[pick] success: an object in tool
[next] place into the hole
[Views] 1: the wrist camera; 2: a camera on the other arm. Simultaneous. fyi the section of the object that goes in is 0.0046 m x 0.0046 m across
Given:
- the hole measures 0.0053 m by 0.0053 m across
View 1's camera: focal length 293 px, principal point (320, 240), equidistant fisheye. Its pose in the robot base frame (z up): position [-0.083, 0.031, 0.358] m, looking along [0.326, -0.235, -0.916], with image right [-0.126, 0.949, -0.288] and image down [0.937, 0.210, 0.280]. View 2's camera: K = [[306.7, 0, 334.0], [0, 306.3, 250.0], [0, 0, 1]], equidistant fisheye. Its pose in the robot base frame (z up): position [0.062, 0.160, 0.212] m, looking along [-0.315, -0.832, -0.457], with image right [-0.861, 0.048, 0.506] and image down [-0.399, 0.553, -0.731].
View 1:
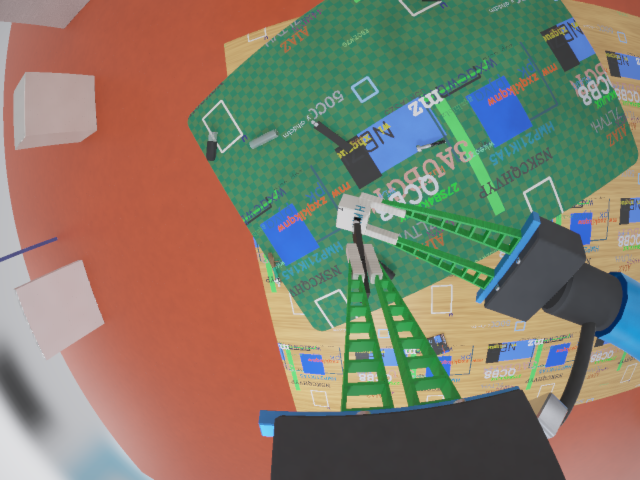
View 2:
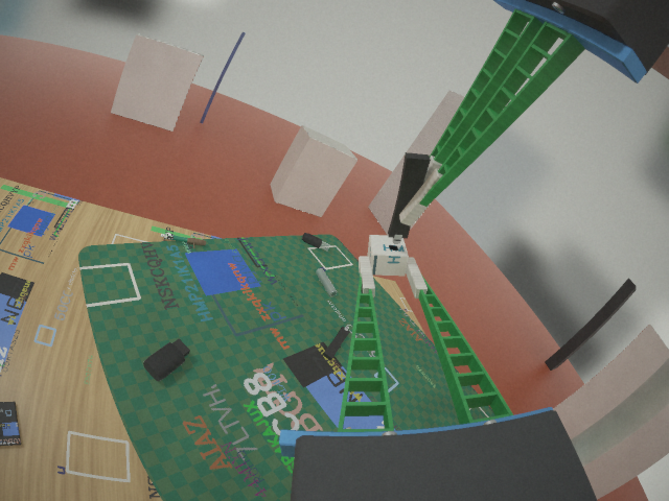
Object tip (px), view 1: (355, 221)
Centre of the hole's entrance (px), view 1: (357, 219)
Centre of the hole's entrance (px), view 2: (393, 247)
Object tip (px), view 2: (395, 243)
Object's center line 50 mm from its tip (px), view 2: (411, 181)
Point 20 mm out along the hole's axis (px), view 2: (397, 219)
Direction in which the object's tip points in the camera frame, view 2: [-0.02, 0.61, 0.79]
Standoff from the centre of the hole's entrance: 3.0 mm
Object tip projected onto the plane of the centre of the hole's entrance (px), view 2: (394, 247)
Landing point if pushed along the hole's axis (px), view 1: (356, 218)

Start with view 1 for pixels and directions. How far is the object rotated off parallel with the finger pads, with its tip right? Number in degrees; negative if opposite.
0

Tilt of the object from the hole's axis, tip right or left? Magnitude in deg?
Left, 19°

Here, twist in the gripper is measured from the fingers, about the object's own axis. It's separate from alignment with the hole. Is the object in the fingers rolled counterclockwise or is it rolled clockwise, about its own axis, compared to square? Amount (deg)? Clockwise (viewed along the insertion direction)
Can't tell exactly from this view: somewhere between 25° clockwise and 13° counterclockwise. A closer look or another angle would help.

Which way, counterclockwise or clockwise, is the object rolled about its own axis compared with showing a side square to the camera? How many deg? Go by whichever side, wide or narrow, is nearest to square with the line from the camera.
Can't tell exactly from this view: somewhere between 59° clockwise and 6° clockwise. A closer look or another angle would help.

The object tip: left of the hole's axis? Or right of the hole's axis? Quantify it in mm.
Left, 1.0 mm

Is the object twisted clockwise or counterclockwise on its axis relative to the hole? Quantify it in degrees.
Unclear from this view: probably between 29° clockwise and 9° counterclockwise. A closer look or another angle would help.

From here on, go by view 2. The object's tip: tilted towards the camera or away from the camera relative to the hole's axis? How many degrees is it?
Away, 19°

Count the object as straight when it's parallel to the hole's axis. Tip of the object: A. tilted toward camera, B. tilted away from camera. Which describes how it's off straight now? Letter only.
B
